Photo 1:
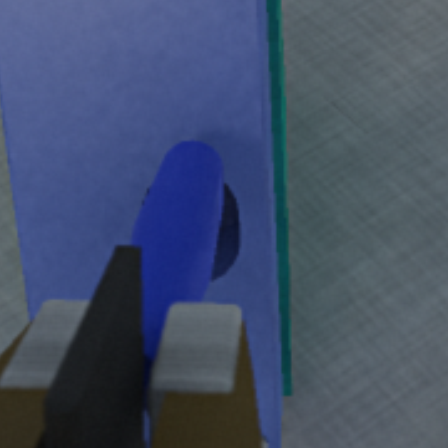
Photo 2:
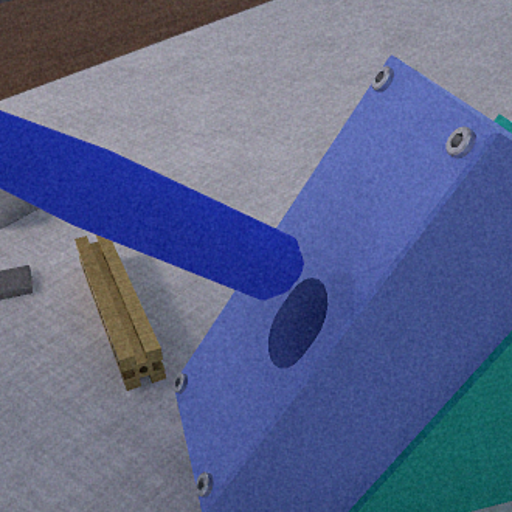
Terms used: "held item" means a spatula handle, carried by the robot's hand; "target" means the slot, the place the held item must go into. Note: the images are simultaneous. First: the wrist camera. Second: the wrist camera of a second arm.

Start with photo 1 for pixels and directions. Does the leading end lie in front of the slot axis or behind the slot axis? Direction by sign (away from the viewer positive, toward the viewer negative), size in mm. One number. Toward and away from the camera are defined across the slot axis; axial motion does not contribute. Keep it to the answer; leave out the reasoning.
-12.2

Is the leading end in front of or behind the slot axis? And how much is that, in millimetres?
in front, 12.2 mm

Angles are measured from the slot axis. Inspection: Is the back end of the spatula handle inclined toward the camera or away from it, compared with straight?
The back end is inclined 2° toward the camera.

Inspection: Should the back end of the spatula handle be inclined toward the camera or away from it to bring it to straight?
The back end should be inclined 2° away from the camera.

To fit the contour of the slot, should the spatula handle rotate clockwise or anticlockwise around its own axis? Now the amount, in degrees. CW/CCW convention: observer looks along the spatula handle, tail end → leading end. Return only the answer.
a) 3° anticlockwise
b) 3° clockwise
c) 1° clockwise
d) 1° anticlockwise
a

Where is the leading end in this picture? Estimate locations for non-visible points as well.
(194, 180)

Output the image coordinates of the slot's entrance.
(191, 227)

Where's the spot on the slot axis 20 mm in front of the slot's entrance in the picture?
(182, 260)

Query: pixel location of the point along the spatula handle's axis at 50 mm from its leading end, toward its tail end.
(170, 258)

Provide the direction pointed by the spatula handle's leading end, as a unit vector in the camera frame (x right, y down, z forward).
[-0.01, -0.37, 0.93]

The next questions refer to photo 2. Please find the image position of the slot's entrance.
(296, 323)

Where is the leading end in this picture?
(290, 274)

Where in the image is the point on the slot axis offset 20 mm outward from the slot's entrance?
(225, 297)

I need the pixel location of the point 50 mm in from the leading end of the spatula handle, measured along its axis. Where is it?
(79, 183)

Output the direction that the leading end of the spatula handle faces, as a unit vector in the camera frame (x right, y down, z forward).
[0.81, 0.32, 0.50]

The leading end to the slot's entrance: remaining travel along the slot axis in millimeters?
10.9 mm

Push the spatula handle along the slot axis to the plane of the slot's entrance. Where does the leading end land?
(328, 289)

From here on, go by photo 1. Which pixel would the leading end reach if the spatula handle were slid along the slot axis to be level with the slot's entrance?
(198, 165)

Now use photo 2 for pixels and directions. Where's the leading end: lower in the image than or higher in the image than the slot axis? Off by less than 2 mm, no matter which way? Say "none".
higher

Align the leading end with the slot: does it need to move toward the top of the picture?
no
